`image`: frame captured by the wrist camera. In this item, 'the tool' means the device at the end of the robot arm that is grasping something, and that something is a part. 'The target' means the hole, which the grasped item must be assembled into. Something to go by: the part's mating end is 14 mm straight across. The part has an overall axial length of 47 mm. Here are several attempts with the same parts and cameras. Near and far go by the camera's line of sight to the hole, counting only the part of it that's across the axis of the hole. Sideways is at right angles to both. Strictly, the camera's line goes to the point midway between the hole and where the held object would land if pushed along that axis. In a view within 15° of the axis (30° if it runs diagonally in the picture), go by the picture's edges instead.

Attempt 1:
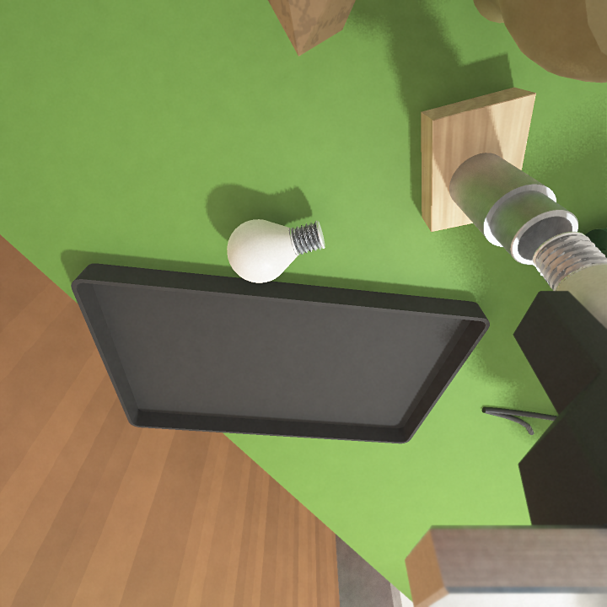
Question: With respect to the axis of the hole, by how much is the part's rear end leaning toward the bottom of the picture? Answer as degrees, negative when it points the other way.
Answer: +6.5
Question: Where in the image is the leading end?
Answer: (558, 250)

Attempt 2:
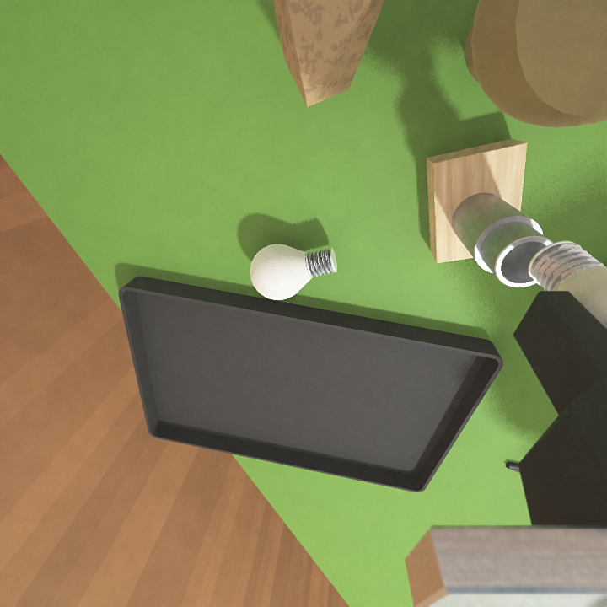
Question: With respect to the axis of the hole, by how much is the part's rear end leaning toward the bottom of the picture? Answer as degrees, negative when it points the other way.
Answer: +2.3
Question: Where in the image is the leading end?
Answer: (552, 260)

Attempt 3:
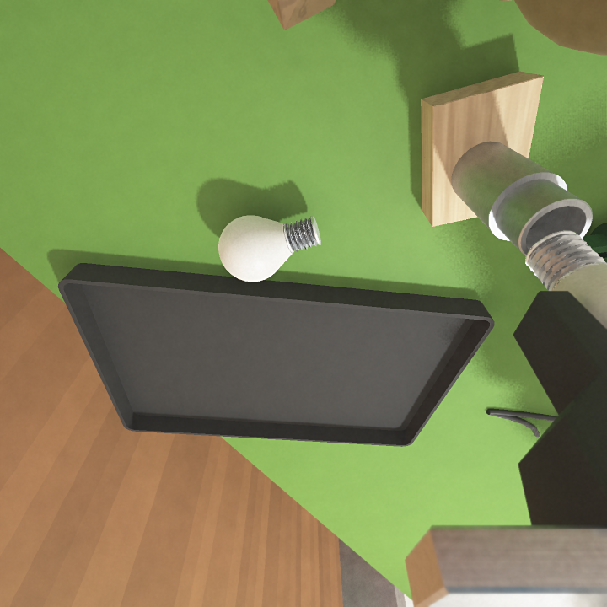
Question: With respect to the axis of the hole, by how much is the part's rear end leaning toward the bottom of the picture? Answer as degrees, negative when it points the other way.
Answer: +4.9
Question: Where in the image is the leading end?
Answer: (550, 249)

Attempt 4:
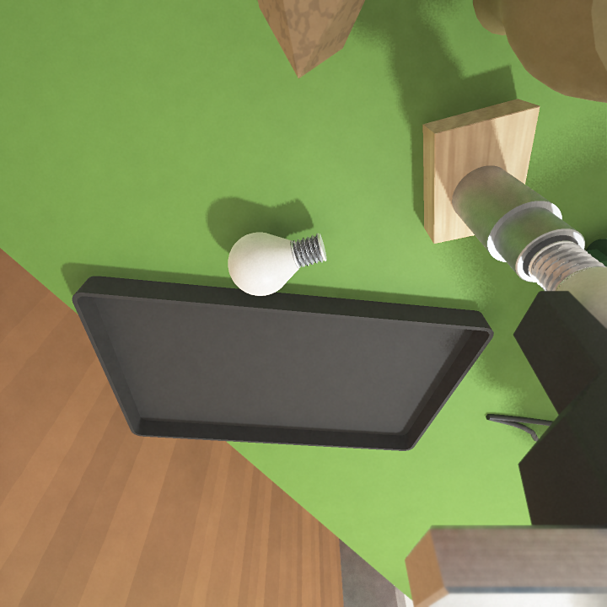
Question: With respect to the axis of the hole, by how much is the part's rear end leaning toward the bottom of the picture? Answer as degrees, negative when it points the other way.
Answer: 0.0
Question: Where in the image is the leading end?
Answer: (552, 260)

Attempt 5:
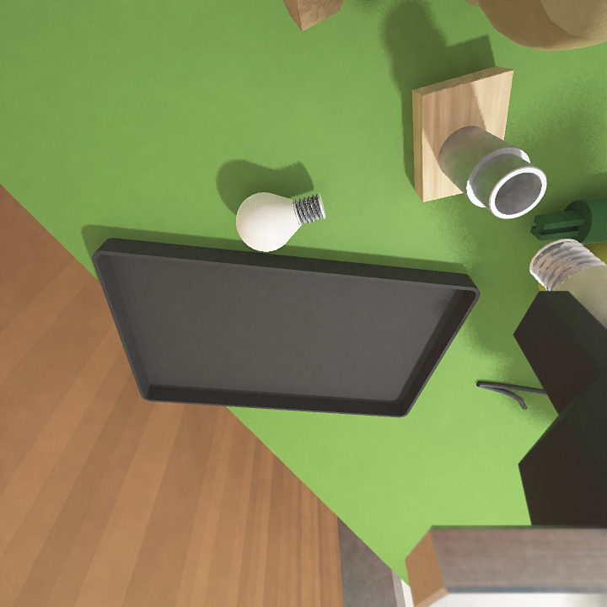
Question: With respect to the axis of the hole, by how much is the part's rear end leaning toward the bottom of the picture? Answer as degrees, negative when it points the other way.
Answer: +1.5
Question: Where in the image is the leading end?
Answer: (554, 258)

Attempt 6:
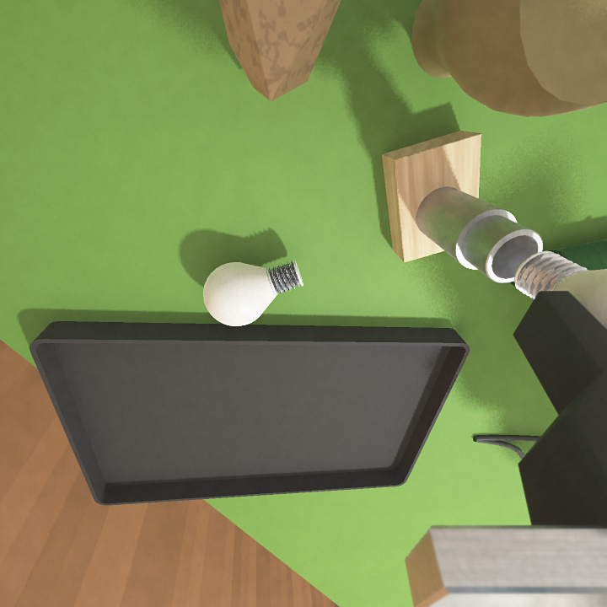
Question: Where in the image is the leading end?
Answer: (535, 271)

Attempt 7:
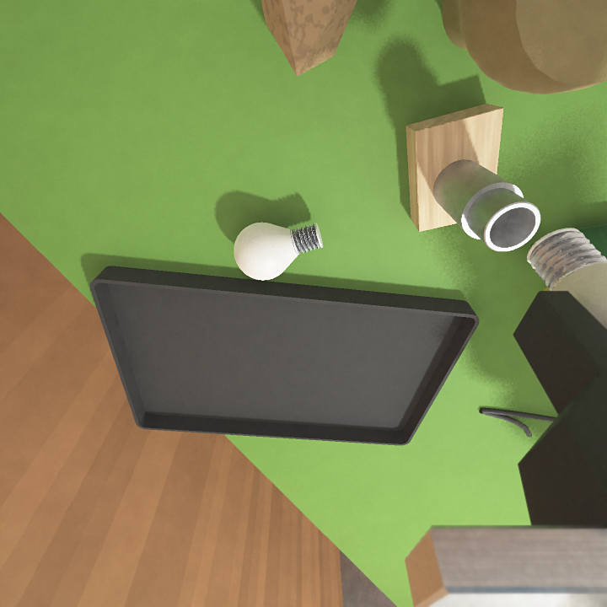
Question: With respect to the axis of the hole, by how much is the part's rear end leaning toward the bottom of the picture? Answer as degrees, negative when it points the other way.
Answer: +10.0
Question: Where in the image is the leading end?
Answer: (552, 245)

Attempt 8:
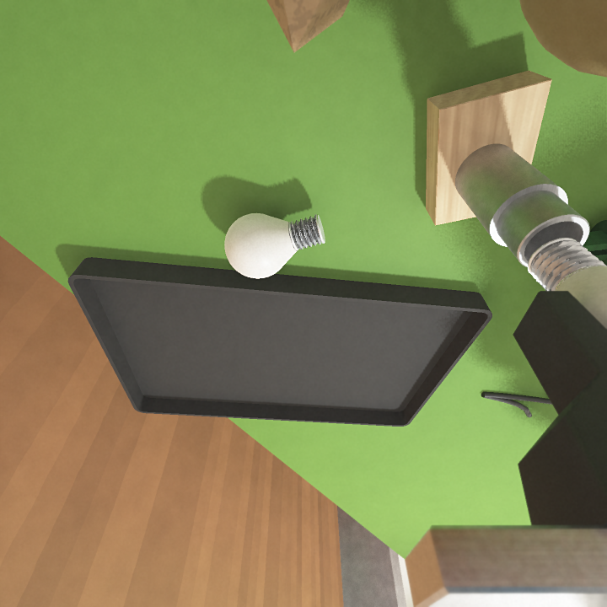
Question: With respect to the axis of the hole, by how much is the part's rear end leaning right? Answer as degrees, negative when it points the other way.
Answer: +2.2
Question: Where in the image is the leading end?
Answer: (552, 256)
